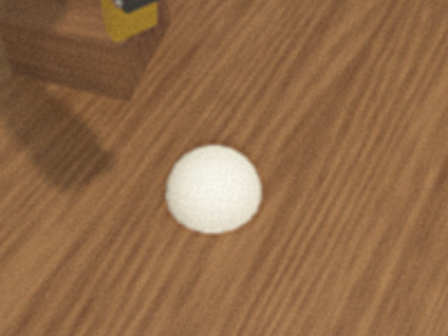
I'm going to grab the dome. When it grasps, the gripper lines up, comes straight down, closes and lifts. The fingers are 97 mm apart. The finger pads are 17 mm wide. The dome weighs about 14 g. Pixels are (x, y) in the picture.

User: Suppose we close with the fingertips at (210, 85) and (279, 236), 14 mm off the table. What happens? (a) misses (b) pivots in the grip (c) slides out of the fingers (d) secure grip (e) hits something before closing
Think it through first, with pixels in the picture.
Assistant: Way in: clear.
The fingers overlap it by 7 mm from their tips.
They meet a corner or a slope.
That's too steep for friction to hold.
Answer: c
